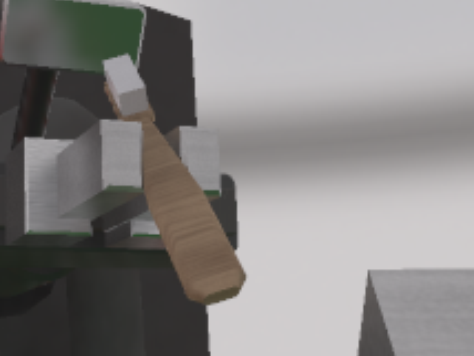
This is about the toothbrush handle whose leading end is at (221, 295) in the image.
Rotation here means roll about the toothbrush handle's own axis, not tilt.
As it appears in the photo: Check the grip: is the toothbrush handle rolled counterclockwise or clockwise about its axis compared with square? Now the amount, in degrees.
Counterclockwise, 24 deg
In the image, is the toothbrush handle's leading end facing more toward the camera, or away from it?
Toward
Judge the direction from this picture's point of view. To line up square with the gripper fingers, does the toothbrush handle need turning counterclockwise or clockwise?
Clockwise
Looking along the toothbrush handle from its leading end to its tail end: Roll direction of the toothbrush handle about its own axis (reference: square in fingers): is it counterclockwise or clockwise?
Counterclockwise
